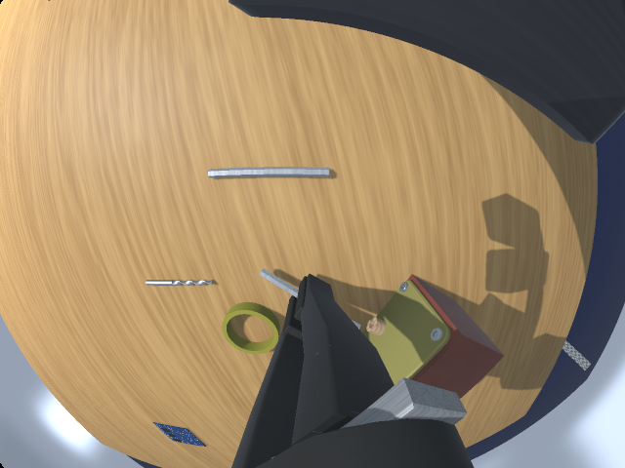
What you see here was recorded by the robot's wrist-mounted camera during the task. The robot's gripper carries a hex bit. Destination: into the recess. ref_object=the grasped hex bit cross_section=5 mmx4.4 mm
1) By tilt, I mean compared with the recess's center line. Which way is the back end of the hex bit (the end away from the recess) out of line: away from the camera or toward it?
Away from the camera
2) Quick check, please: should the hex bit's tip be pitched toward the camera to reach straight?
No
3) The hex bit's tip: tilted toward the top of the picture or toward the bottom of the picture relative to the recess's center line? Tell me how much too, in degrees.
4° down
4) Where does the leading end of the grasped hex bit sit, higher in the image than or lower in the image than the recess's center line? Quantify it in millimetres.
5 mm lower
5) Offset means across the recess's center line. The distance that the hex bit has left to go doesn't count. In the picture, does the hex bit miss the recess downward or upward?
It misses downward in the picture.
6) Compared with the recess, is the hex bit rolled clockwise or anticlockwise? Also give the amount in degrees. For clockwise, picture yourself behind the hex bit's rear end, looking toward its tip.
Hard to tell from this view: somewhere between 17° clockwise and 38° anticlockwise. I'd look again from closer, or from another side.
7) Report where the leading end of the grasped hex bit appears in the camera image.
(358, 328)
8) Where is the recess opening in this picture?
(371, 324)
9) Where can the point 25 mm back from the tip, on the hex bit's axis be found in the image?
(322, 308)
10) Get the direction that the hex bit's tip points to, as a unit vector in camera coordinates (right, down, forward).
[0.85, 0.52, 0.02]
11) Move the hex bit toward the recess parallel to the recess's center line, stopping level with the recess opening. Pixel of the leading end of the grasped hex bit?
(366, 331)
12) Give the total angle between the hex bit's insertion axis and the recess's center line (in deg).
8
